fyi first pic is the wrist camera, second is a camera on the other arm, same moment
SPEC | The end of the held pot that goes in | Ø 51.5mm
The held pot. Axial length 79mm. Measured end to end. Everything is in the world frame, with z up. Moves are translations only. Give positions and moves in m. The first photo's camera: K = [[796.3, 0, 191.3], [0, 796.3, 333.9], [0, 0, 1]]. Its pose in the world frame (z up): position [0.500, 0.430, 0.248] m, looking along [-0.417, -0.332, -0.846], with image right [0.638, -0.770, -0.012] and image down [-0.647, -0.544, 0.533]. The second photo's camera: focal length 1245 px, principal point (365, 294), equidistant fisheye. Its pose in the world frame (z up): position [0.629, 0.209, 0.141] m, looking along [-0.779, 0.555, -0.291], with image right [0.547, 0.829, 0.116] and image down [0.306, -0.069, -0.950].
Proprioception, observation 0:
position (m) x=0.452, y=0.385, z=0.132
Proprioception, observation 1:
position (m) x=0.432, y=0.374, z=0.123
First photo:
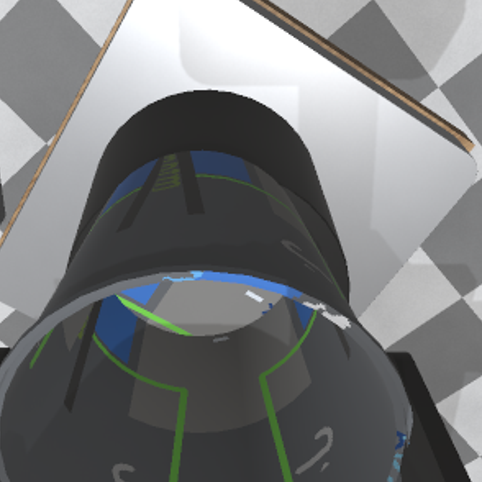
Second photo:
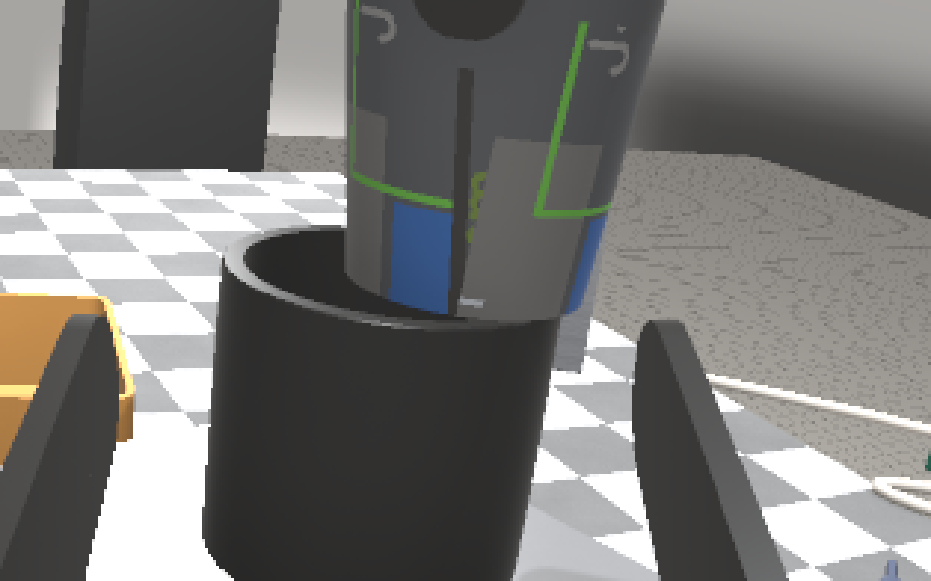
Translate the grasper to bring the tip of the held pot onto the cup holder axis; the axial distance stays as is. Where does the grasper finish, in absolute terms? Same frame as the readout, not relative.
x=0.422, y=0.363, z=0.123

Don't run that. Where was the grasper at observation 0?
x=0.452, y=0.385, z=0.132
